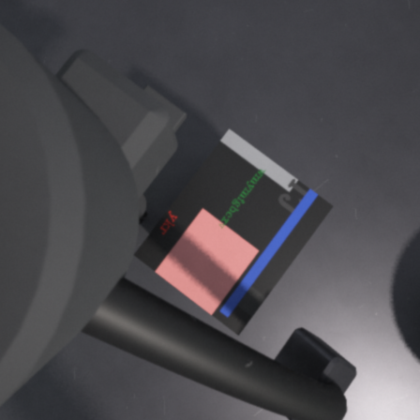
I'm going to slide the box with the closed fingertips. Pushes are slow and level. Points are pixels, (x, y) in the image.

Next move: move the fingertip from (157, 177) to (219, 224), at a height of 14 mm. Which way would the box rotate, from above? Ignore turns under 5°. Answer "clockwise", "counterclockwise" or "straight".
straight
